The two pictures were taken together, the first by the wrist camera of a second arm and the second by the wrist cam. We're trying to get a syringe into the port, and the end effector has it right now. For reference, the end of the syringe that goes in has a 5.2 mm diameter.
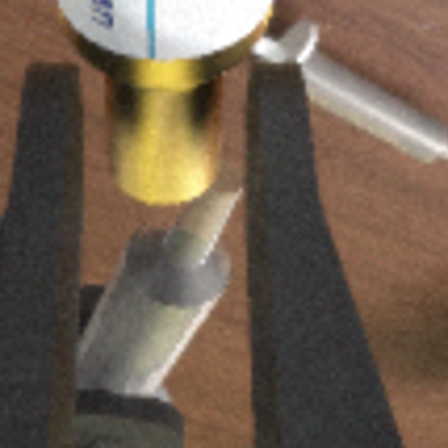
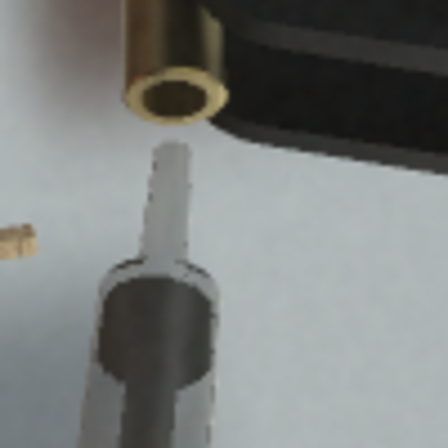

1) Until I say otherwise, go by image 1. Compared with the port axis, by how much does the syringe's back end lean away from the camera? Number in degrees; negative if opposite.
4
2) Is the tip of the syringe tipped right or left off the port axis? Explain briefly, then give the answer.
Tip at (224, 178)
50 mm back along its center line: (126, 350)
If it were straight, that would be at (211, 380)
The difference has a component of 86.4 px left
At about 7.56 px/mm, that's 86.4 / 7.56 = 11.4 mm
Its back end leans asin(11.4 / 50) = 13° that way, so its tip points right
Final answer: Right
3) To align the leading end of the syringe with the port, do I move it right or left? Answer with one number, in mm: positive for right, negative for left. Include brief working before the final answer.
Tip at (224, 178), port at (164, 161)
Gap along the axis ≈ 3.1 mm
Pushed straight in, it lands at (225, 161)
Its miss has a component of 61.8 px right
Scale that way ≈ 9.9 px/mm
Offset = 61.8 / 9.9 = 6.2 mm
Final answer: -6.2
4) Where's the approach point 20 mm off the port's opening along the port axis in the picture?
(164, 260)
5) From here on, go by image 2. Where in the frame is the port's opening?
(174, 99)
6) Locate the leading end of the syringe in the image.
(173, 153)
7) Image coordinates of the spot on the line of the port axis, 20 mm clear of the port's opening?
(175, 263)
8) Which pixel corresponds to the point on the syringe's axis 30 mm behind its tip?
(152, 373)
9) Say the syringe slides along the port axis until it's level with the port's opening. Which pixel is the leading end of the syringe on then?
(172, 130)
